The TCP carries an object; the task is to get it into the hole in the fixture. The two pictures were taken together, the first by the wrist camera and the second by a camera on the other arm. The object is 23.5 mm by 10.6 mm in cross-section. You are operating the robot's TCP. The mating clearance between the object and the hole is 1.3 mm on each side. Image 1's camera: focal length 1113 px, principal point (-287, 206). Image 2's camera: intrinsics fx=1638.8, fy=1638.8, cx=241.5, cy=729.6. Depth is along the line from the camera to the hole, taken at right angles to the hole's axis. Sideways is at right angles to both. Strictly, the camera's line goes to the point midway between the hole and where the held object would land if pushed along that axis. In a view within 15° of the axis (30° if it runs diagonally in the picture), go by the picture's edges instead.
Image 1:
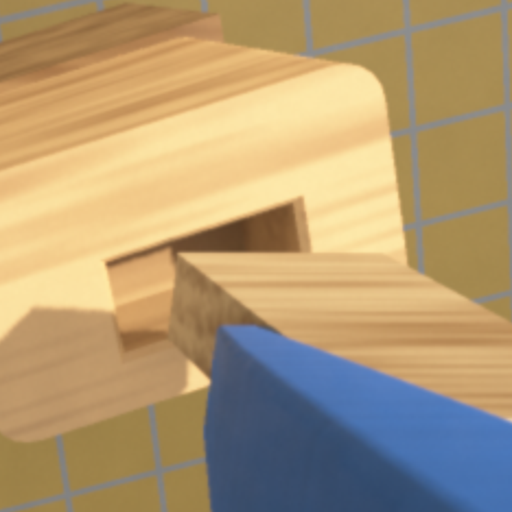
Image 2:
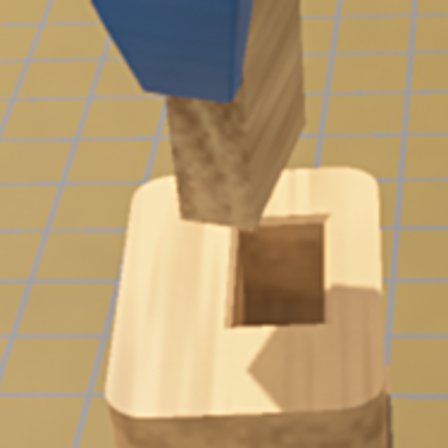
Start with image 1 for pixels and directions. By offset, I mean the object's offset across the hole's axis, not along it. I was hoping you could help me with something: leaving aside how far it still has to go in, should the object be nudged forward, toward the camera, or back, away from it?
back
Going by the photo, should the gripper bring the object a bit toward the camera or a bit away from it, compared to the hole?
A bit away from the camera, 4 mm.
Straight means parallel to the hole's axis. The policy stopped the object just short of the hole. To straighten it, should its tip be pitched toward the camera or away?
Its tip should be pitched toward the camera.
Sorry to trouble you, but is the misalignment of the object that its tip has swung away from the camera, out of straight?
Yes
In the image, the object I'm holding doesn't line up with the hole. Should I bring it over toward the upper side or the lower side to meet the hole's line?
lower
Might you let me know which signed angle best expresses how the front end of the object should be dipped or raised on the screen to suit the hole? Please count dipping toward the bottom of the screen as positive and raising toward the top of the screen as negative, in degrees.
+5°
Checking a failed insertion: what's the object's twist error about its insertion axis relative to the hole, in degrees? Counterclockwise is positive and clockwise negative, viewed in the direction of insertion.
-16°
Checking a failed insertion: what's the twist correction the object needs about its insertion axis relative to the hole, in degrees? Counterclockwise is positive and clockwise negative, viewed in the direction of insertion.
16°
